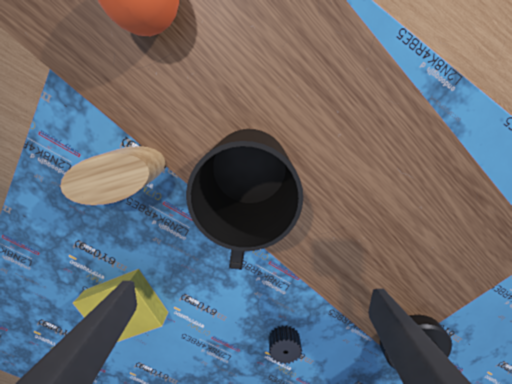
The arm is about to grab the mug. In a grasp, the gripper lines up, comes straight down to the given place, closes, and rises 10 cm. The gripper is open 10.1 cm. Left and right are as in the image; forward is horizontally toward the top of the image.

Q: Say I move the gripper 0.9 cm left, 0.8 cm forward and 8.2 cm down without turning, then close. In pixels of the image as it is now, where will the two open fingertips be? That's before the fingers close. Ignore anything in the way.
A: (173, 205) and (312, 210)

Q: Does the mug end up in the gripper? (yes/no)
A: no
